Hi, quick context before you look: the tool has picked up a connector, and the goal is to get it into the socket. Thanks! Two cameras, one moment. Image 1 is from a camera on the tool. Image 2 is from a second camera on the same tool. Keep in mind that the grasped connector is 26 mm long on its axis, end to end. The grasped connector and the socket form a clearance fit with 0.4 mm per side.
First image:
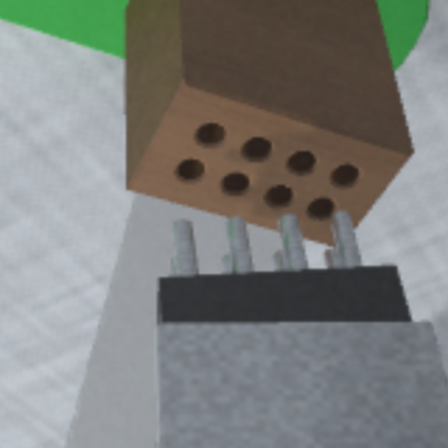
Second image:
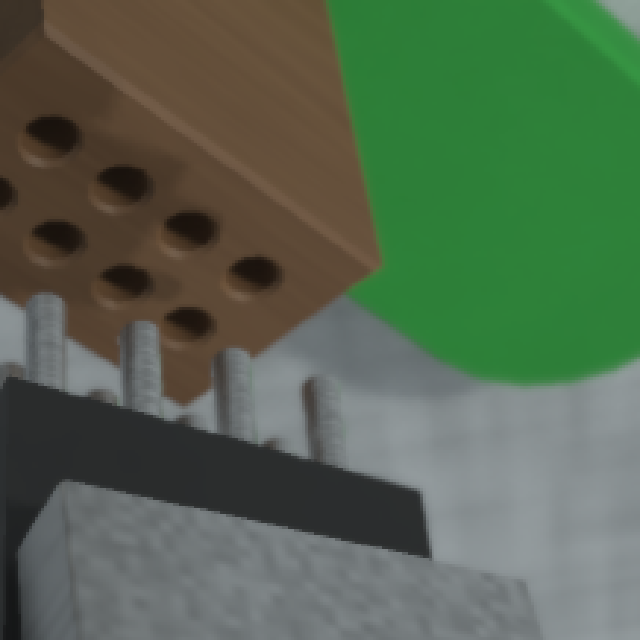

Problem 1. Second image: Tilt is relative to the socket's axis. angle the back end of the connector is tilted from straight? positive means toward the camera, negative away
+3°

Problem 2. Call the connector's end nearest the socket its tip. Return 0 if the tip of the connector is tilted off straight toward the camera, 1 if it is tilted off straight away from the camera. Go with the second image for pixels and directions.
1

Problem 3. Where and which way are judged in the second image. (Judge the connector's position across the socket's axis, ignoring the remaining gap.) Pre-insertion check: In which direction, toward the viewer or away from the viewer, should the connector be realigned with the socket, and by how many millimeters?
Toward the viewer, 1 mm

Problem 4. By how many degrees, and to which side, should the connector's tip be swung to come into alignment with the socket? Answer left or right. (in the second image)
2 degrees, left

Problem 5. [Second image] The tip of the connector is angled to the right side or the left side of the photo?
It is angled to the right side.

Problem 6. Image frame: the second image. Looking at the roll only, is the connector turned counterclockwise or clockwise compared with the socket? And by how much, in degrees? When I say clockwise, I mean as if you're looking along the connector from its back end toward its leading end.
Counterclockwise, 21°
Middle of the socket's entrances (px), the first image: [269, 173]
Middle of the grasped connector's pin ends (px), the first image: [259, 240]
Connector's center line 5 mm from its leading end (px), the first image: [266, 279]
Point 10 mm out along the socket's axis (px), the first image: [277, 245]
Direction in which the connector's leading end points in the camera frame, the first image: [-0.10, -0.79, 0.60]
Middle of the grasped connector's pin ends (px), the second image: [165, 381]
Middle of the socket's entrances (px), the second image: [121, 239]
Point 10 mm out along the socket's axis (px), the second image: [135, 374]
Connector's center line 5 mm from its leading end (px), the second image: [168, 452]
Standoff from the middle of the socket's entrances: 10 mm
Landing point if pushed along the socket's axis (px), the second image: [150, 252]
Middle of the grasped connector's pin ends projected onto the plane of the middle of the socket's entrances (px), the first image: [251, 171]

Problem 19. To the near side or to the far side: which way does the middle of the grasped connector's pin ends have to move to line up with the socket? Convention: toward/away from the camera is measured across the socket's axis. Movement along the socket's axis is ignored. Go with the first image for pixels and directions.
Far side
